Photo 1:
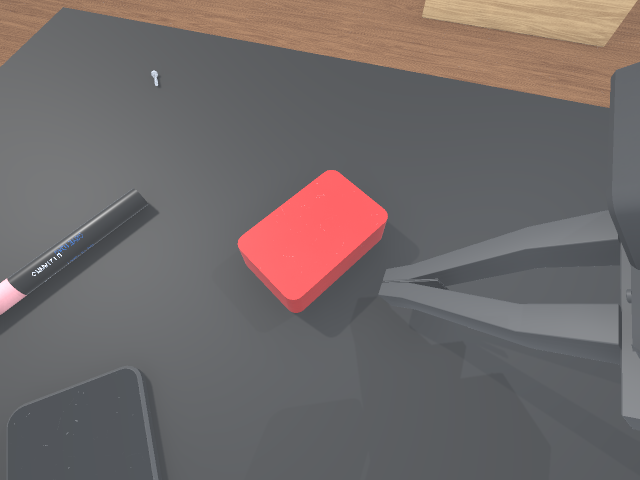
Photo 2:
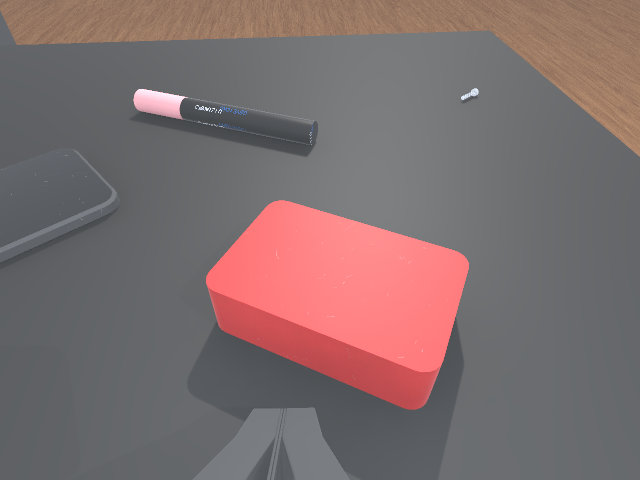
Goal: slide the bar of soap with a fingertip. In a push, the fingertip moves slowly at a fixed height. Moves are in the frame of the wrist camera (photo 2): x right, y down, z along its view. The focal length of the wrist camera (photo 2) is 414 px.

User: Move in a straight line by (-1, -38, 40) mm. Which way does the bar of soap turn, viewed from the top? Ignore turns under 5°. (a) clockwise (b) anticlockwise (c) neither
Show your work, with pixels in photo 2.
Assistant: The push goes from (284, 433) to (291, 291).
In photo 2, it goes mostly up.
The center of mass is at (338, 291). Projected to the push's height, it's at (339, 283).
The push's line passes left of the center of mass.
Pushing up, left of the center of mass, turns it clockwise.
Answer: a

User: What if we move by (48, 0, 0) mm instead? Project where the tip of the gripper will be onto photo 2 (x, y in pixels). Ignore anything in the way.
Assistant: (441, 433)

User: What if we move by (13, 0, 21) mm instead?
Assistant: (325, 405)

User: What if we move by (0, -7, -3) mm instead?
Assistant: (283, 414)

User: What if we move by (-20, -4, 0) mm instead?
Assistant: (218, 420)

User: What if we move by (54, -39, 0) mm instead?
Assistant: (462, 306)

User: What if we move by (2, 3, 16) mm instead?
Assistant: (294, 419)

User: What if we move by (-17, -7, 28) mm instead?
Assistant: (245, 380)
